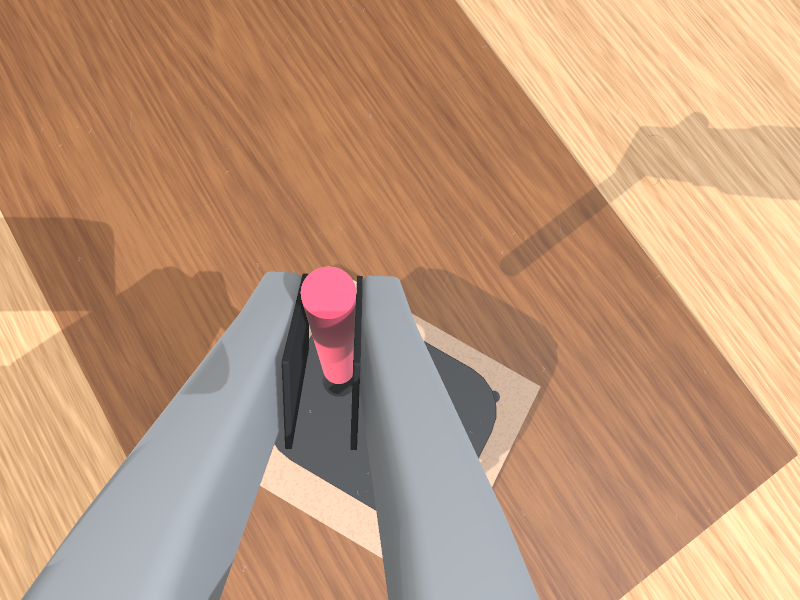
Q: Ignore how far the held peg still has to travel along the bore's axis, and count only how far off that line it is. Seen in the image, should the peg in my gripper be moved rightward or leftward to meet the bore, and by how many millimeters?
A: Leftward, 1 mm

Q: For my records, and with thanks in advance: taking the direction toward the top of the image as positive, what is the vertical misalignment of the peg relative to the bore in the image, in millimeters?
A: -2 mm
